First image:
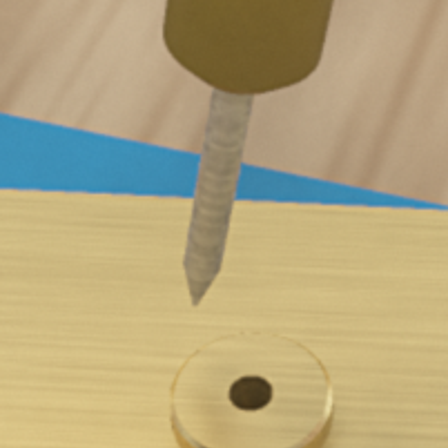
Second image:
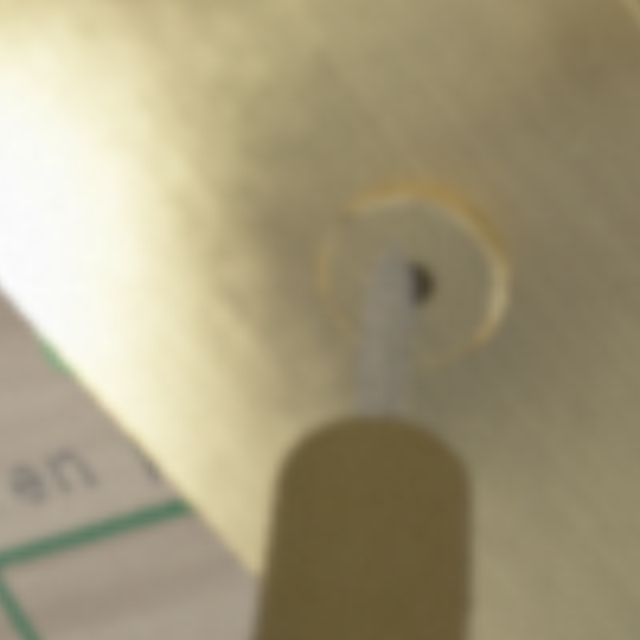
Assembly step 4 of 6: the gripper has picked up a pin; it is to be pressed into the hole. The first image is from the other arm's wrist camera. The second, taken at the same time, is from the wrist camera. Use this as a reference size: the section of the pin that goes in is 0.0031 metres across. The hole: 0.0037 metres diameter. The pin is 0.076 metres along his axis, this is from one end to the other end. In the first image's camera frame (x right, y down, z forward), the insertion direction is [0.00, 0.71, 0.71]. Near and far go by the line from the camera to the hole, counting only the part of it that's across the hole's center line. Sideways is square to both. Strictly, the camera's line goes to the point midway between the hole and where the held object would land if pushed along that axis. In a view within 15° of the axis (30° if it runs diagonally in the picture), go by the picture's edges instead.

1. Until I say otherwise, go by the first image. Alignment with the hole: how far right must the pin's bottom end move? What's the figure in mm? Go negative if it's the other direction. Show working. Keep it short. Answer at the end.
Leading end at (194, 304), hole at (250, 393)
Gap along the axis ≈ 6.1 mm
Pushed straight in, it lands at (199, 351)
Its miss has a component of 47.4 px left
Scale that way ≈ 12.02 px/mm
Offset = 47.4 / 12.02 = 3.9 mm
=> 3.9
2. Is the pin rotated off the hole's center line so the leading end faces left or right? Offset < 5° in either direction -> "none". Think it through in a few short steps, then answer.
Leading end at (194, 304)
20 mm back along its center line: (228, 117)
If it were straight, that would be at (177, 129)
The difference has a component of 52.4 px right
At about 13.54 px/mm, that's 52.4 / 13.54 = 3.9 mm
Its tail end leans asin(3.9 / 20) = 11° that way, so its leading end points left
=> left
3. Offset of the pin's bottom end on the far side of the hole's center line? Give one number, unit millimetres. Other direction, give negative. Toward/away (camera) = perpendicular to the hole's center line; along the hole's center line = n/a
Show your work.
The first image: leading end at (194, 304), hole at (250, 393)
The second image: leading end at (393, 243), hole at (409, 283)
Let g be the gap along the axis, d the offset away from the first image's camera, and s the offset to the right in the first image
s ≈ -3.9 mm
In the first image it looks 7.5 mm out along the axis: 0.61 g + 0.8 d + 0.02 s = 7.5
In the second image it looks -2.0 mm out along the axis: 0.51 g - 0.81 d + 0.28 s = -2.0
Solving: g = 6.0 mm, d = 4.9 mm
=> 4.9
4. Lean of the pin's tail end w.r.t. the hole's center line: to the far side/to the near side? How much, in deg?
far side, 4°
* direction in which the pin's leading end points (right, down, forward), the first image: [-0.18, 0.75, 0.64]
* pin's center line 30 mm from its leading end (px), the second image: (370, 525)
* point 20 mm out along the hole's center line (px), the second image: (340, 428)
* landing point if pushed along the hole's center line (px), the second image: (413, 205)
